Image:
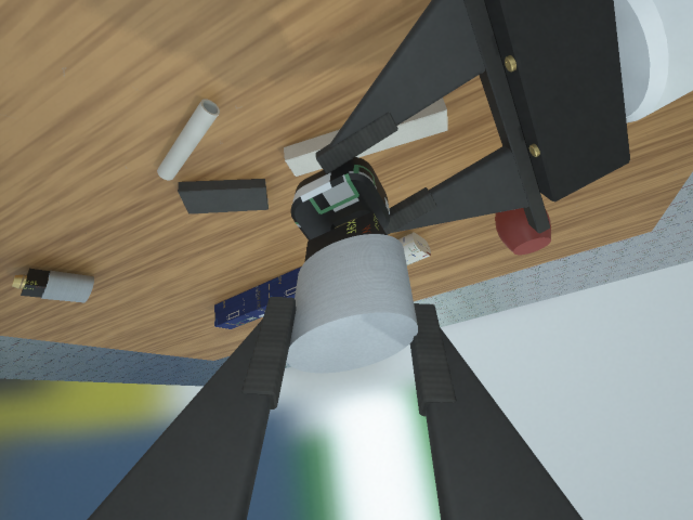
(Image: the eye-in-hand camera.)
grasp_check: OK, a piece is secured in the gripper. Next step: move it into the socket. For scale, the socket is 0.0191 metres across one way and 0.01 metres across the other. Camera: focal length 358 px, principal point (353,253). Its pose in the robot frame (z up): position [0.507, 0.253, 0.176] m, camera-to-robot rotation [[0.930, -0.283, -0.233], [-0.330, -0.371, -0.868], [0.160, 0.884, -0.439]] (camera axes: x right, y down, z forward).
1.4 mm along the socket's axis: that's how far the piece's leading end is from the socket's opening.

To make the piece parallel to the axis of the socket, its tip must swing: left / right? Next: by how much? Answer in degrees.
Right, 1 degree

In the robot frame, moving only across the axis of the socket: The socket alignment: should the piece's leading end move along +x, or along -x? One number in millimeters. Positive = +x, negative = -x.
+1.8

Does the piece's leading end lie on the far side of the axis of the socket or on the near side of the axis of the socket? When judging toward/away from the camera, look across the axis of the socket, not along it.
Far side

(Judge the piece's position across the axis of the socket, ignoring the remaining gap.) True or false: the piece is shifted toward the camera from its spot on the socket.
False

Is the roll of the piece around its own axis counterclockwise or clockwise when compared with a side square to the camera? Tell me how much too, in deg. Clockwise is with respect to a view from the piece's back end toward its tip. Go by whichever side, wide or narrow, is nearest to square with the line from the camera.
Counterclockwise, 29 degrees

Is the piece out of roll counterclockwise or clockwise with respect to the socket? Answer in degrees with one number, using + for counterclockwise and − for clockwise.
+1

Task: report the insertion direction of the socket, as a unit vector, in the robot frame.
[0.00, -0.45, -0.89]

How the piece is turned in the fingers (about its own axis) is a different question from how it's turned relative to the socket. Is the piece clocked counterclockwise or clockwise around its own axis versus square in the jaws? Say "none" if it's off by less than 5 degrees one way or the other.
Counterclockwise

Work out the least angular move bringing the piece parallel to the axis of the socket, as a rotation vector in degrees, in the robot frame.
[-2, 0, 0]

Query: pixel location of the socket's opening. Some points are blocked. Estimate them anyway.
(353,225)

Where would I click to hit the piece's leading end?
(349,229)

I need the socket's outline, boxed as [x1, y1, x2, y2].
[330, 209, 376, 239]

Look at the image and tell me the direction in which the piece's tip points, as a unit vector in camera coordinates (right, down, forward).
[-0.01, -0.65, 0.76]

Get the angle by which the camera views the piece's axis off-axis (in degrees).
36 degrees

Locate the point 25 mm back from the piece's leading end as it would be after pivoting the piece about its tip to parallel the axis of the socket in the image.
(348,270)
